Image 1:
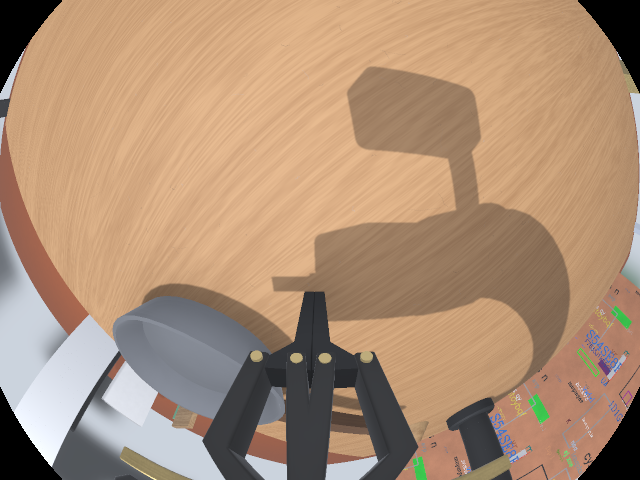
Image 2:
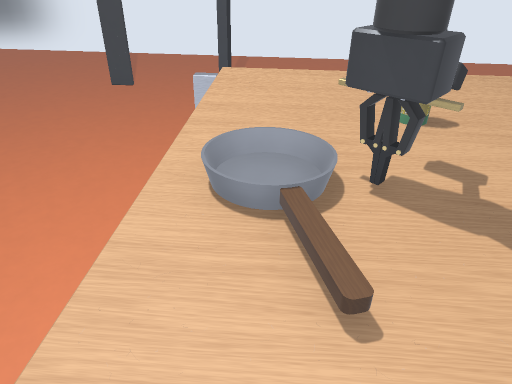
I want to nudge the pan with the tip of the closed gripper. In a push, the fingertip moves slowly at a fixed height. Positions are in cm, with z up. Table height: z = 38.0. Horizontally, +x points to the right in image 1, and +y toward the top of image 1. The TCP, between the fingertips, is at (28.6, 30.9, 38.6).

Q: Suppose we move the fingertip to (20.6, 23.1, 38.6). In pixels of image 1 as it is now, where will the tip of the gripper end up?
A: (220, 367)

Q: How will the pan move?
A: It slides along with almost no turn.

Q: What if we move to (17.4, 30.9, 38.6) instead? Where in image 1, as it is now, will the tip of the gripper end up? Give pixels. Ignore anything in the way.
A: (152, 289)
